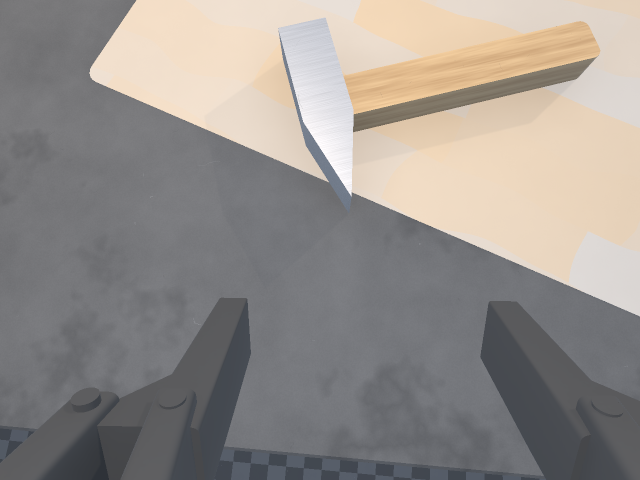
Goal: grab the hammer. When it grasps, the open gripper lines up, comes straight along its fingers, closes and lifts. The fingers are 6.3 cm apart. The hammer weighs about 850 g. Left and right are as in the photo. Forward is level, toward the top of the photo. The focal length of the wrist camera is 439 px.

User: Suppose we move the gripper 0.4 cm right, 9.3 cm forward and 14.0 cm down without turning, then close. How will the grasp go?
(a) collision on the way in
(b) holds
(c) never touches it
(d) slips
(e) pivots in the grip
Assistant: e

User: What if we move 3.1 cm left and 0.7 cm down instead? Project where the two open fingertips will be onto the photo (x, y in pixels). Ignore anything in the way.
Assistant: (148, 328) and (367, 331)

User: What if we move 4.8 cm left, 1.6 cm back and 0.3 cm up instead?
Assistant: (59, 389) and (304, 393)

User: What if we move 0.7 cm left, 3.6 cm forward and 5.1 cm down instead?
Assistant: (258, 242) and (415, 244)
